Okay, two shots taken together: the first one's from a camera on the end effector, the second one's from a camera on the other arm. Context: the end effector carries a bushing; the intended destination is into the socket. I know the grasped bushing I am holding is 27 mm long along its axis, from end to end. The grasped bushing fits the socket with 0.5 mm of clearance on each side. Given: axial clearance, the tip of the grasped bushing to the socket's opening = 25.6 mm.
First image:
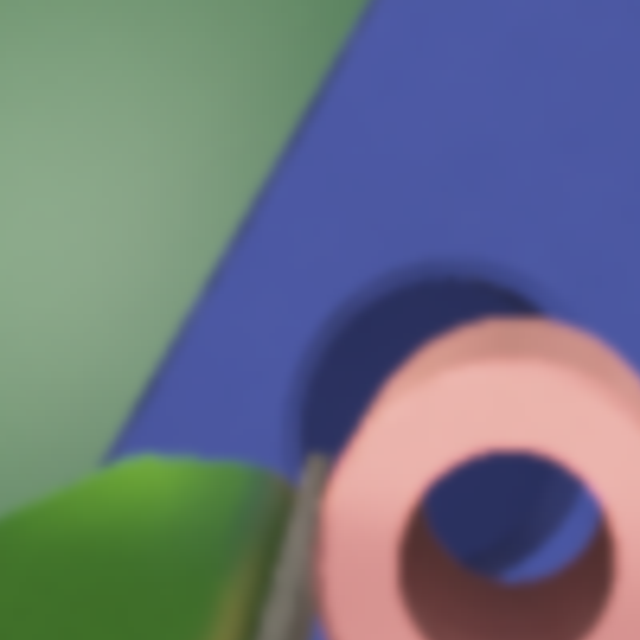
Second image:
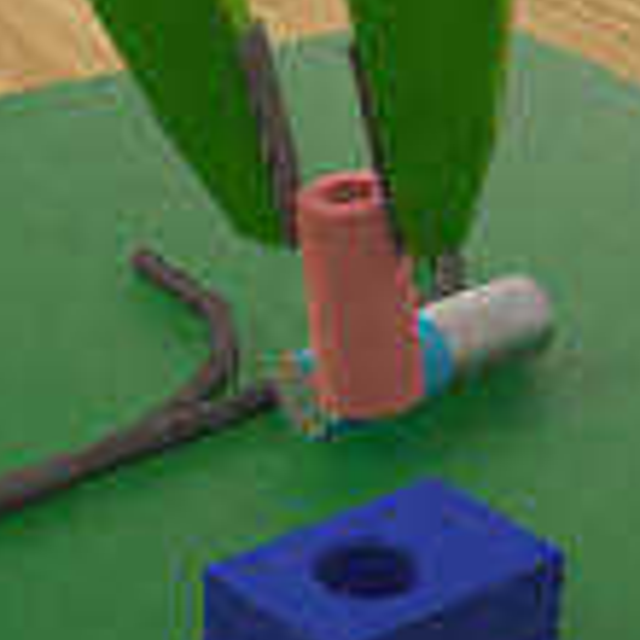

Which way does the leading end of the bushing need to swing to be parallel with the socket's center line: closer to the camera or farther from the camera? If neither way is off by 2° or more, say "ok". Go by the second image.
ok
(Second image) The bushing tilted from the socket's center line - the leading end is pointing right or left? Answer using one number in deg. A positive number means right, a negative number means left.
7
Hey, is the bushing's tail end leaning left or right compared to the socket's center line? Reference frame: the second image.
Left
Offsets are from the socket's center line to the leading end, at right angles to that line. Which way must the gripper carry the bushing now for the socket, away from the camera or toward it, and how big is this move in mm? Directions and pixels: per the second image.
Away from the camera, 1 mm.
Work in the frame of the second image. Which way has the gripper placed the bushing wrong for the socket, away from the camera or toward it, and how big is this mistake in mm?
Toward the camera, 1 mm.
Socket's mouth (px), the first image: [450, 431]
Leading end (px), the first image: [514, 484]
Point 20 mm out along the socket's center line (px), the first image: [498, 453]
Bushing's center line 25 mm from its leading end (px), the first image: [507, 555]
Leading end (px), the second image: [372, 394]
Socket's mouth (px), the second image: [368, 567]
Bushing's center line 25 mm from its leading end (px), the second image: [350, 206]
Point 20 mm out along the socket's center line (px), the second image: [373, 430]
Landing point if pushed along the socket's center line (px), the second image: [366, 570]
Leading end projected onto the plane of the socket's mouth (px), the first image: [450, 452]
